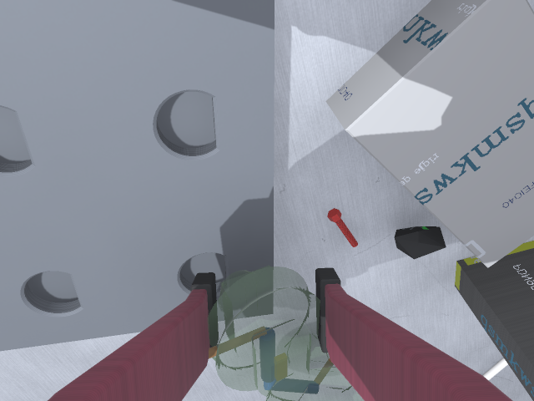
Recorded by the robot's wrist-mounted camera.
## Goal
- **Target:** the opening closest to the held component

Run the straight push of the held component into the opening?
Not yet. Tilt the held component's tail end 16 degrees left, pivoting on its tip. Move the held component 10.4 mm left and 3.7 mm closer to the camera. Then push it straight in.
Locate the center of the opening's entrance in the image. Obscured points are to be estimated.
(208, 276)
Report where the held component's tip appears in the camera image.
(237, 284)
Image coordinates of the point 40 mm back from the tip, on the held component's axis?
(286, 366)
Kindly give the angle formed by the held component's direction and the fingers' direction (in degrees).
37 degrees
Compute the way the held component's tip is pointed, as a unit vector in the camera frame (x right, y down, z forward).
[-0.44, -0.53, 0.72]
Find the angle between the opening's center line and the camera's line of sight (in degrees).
44 degrees
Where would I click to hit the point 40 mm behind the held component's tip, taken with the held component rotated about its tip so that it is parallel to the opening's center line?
(252, 375)
